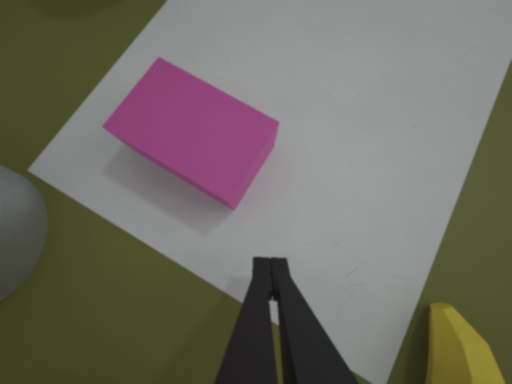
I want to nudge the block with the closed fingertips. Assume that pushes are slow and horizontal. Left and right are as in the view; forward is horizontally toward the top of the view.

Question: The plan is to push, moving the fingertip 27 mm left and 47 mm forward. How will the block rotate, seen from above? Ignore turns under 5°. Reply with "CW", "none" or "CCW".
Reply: none

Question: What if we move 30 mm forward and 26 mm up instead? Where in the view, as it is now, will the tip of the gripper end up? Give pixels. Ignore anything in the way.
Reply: (272, 204)
